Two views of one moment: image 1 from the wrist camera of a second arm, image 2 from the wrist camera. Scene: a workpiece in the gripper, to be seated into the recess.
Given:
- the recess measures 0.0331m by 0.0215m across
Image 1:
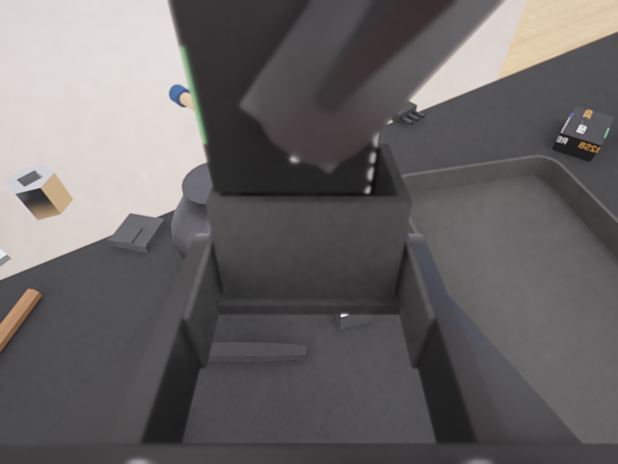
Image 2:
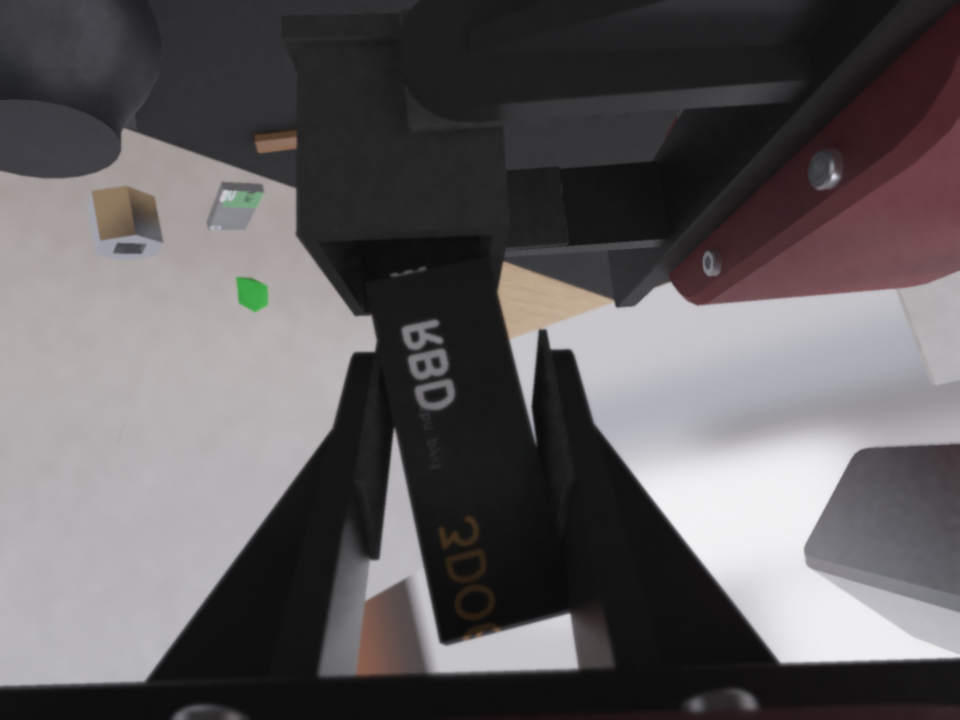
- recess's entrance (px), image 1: (308, 169)
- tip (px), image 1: (293, 167)
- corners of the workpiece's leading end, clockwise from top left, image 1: (230, 144), (357, 145), (364, 192), (218, 192)
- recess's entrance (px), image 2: (416, 281)
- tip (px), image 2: (432, 296)
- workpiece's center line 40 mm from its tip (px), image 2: (491, 556)
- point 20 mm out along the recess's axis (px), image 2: (420, 412)
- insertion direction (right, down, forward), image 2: [-0.05, -0.98, 0.18]
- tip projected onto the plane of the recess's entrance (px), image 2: (431, 286)
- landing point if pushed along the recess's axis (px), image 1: (293, 174)
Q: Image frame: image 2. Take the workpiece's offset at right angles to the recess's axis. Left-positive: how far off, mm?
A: -2.3 mm
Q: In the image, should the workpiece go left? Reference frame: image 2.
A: Yes
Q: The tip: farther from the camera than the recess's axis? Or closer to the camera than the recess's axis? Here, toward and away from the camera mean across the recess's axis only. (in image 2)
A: farther
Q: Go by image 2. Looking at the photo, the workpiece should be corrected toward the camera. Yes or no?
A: Yes
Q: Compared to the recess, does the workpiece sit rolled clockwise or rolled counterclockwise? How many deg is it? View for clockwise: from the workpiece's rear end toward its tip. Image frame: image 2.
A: 0 degrees
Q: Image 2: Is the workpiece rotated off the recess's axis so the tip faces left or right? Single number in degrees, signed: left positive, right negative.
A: 10
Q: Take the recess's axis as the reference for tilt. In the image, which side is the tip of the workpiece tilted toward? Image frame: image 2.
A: Left
